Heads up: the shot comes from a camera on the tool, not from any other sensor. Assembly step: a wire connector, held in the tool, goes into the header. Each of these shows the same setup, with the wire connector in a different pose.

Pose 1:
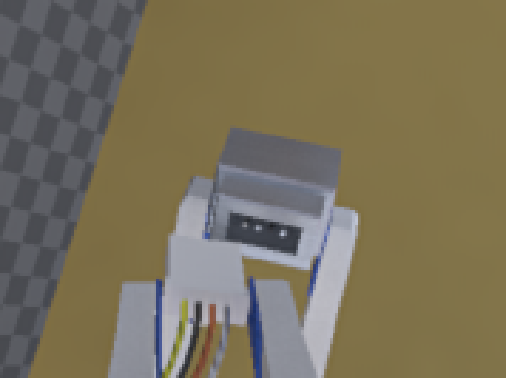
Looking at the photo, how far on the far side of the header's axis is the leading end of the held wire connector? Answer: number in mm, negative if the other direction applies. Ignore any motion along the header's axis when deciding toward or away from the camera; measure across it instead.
4.0
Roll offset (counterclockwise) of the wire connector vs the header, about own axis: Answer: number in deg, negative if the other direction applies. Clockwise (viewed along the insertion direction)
-1
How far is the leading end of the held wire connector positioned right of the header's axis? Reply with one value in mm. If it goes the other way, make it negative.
-8.3
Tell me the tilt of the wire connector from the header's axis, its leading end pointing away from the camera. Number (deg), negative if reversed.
3
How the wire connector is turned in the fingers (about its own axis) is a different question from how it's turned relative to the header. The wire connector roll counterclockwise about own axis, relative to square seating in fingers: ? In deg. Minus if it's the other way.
-10
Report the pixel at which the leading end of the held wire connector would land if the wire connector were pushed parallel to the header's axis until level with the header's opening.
(205, 239)

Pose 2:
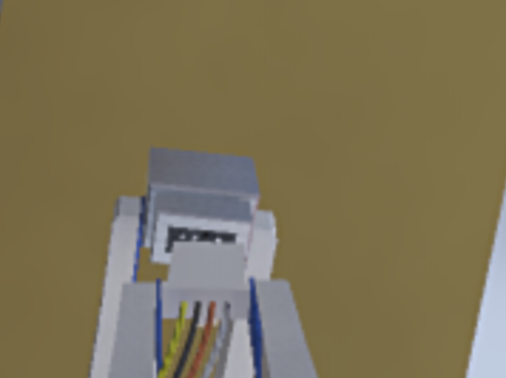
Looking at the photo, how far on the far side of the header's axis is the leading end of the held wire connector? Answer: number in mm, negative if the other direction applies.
-4.4
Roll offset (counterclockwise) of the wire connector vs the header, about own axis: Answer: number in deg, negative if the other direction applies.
8
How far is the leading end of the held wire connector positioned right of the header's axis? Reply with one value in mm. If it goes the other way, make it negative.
1.2
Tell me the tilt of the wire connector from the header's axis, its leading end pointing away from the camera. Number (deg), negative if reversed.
4
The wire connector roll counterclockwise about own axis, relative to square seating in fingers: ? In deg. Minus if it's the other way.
0
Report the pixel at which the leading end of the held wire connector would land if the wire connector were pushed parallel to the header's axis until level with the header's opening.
(206, 219)

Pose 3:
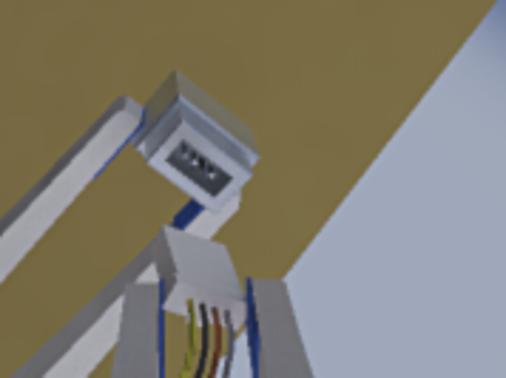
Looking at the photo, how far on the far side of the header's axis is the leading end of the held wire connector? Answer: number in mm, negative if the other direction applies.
2.9
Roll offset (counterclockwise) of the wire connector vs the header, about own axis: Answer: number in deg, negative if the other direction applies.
14
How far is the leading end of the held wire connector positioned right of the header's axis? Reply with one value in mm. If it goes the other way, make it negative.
-3.6
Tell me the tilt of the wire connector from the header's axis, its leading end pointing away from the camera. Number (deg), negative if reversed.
-8
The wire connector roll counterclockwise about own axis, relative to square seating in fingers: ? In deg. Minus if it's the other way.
-28
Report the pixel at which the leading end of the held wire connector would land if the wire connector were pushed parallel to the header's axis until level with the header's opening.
(181, 187)

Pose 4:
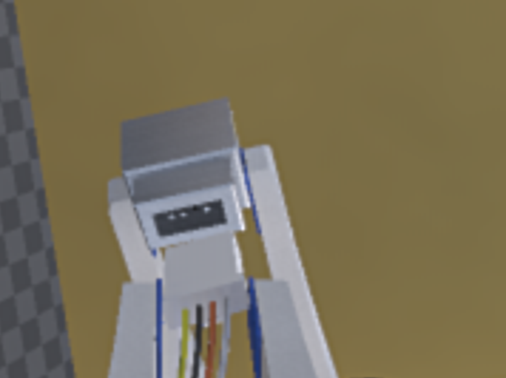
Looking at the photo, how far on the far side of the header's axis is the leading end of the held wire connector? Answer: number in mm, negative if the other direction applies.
-0.2
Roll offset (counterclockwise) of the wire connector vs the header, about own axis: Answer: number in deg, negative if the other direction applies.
4
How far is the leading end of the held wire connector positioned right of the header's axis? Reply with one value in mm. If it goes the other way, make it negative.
1.5
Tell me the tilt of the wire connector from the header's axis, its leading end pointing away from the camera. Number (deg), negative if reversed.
11
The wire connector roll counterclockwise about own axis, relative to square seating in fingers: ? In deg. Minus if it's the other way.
17
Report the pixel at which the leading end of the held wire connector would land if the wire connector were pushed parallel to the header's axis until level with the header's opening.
(198, 216)
